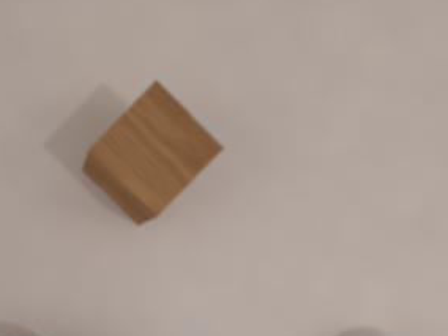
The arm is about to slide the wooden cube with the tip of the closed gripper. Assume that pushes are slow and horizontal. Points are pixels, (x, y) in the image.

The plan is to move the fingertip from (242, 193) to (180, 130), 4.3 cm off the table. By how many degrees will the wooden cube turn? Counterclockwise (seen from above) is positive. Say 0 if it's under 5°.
31
